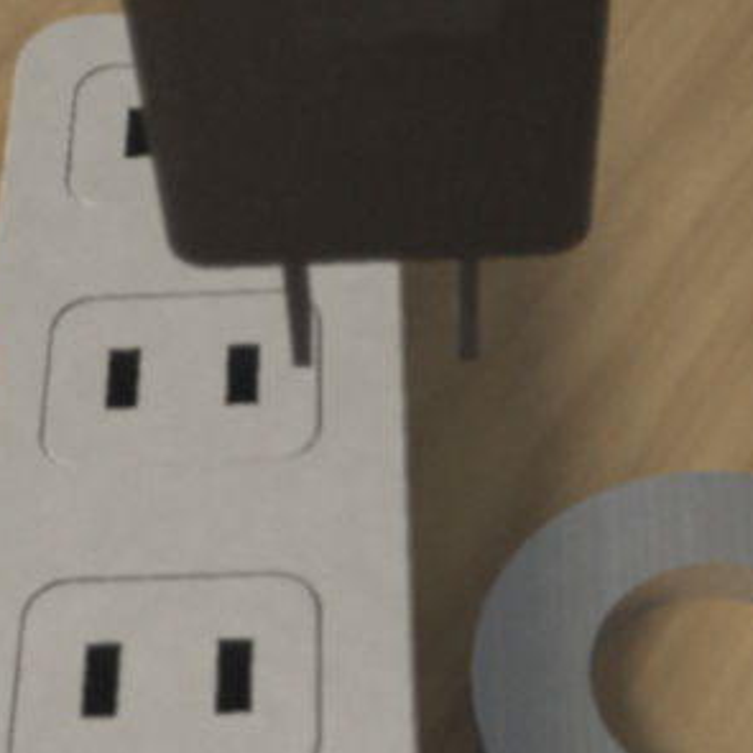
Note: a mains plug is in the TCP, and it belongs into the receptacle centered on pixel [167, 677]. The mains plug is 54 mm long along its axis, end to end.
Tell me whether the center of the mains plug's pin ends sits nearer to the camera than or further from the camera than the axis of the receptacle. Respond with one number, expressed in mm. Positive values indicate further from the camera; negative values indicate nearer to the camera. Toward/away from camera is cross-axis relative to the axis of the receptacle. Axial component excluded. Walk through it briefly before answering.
Leading end at [384, 335], receptacle at [167, 677]
Gap along the axis ≈ 41.7 mm
Pushed straight in, it lands at [398, 621]
Its miss has a component of 22.0 px further from the camera
Scale that way ≈ 8.89 px/mm
Offset = 22.0 / 8.89 = 2.5 mm
Final answer: 2.5

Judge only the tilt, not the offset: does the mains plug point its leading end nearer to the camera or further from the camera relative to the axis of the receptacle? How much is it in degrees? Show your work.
If it were straight, the mains plug would be seen about 41° from end-on
It's seen about 40° from end-on
Its top leans 41 - 40 = 1° nearer to the camera, so its leading end points further from the camera
Final answer: Further, 1 degree

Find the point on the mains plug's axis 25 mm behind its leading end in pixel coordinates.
[372, 93]

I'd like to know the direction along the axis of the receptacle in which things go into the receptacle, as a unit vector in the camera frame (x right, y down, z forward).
[0.05, 0.55, 0.84]

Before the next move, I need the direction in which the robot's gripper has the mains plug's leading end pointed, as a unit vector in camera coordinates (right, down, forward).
[0.05, 0.53, 0.84]

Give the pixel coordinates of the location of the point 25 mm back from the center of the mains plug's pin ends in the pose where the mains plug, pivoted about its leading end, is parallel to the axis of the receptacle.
[372, 89]
